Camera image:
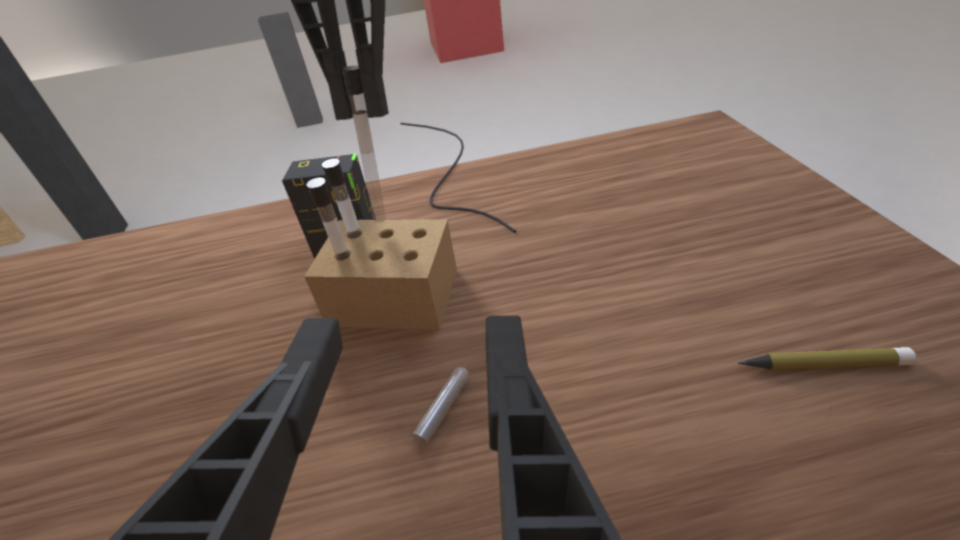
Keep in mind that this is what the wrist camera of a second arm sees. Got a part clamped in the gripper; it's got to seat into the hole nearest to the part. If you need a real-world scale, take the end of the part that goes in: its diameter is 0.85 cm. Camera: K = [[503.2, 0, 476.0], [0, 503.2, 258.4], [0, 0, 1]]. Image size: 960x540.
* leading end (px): (380, 219)
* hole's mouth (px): (386, 233)
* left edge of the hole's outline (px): (379, 235)
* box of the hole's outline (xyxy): [379, 229, 393, 237]
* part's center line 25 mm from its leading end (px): (373, 186)
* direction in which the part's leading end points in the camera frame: [0.06, 0.82, 0.56]
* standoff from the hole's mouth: 9.7 mm
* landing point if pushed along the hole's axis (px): (383, 231)

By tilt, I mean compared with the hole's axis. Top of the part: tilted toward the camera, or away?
Away

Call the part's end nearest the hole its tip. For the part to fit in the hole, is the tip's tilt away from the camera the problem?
No

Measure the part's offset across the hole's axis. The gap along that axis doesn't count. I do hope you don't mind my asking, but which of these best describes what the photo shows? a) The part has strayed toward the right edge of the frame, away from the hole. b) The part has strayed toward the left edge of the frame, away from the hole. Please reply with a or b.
b

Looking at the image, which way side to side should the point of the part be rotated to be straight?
Right

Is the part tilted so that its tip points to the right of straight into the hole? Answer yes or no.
no
